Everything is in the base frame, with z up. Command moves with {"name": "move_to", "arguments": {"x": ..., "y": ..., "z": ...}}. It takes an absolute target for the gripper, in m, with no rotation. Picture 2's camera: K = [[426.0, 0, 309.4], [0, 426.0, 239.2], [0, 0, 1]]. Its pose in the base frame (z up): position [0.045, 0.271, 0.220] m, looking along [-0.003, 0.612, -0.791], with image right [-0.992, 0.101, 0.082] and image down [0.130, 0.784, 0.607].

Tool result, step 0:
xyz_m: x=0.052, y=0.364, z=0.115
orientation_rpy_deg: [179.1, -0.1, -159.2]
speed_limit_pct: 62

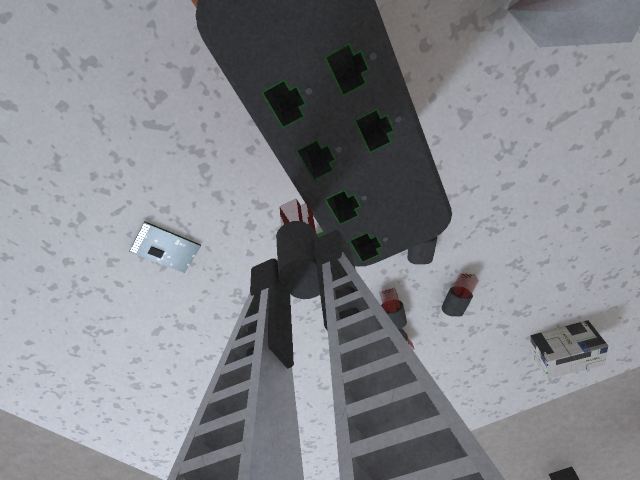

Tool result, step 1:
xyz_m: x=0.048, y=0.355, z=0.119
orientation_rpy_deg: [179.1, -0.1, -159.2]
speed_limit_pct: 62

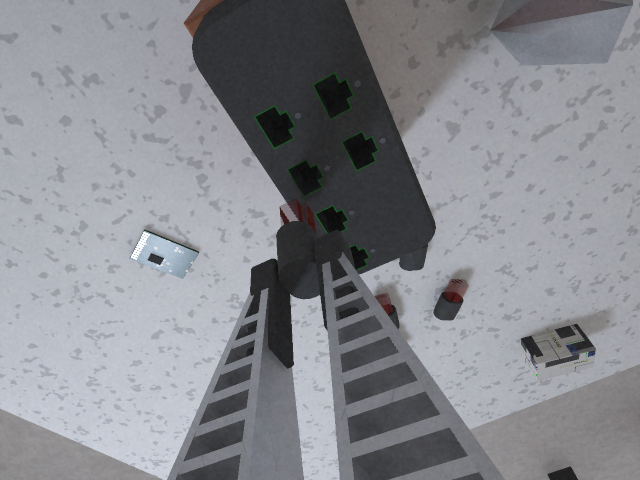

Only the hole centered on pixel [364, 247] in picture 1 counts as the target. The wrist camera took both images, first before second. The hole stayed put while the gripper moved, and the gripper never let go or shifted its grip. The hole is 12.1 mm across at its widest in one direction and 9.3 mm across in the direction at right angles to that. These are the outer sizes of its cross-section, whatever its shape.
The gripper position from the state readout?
x=0.048, y=0.355, z=0.119

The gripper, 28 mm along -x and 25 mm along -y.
{"name": "move_to", "arguments": {"x": 0.020, "y": 0.330, "z": 0.119}}

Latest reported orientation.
[179.1, -0.1, -159.2]

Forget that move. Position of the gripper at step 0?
x=0.052, y=0.364, z=0.115
